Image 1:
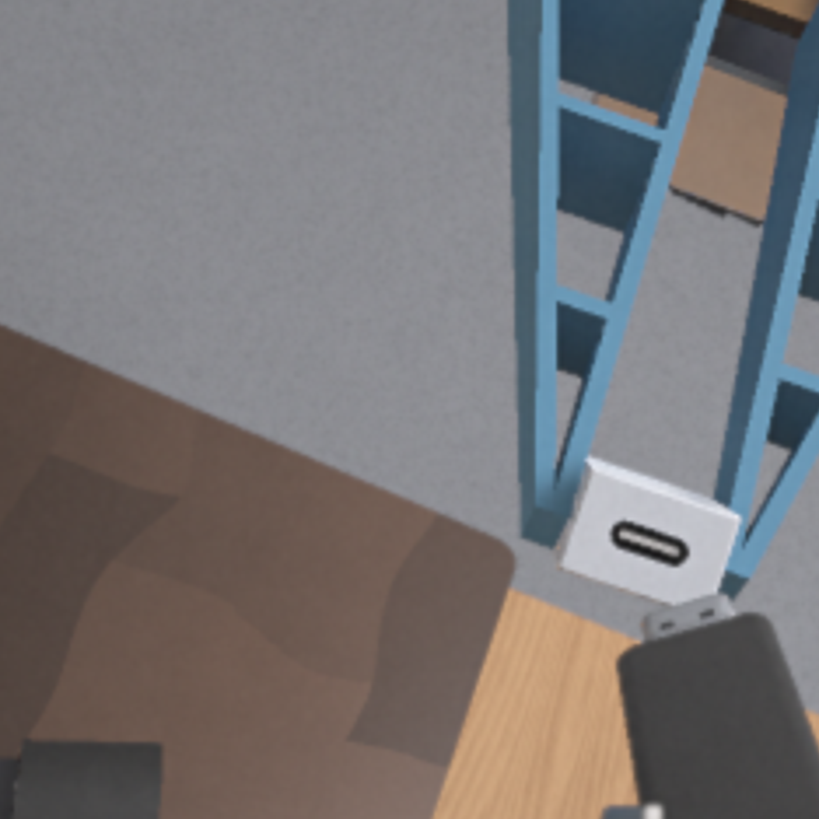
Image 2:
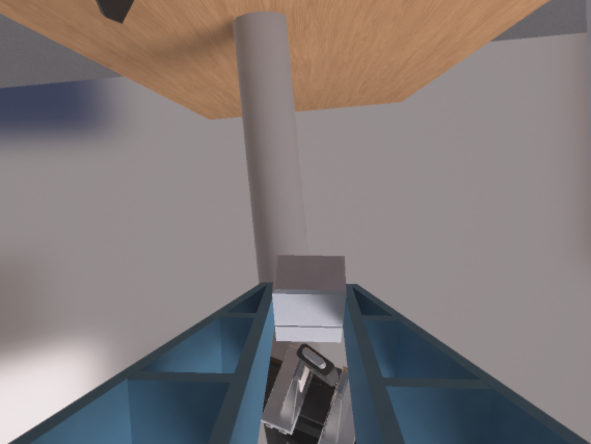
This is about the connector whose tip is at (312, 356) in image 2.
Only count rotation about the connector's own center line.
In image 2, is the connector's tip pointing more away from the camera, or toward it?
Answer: toward
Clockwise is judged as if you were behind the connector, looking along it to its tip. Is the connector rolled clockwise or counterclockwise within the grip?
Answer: counterclockwise
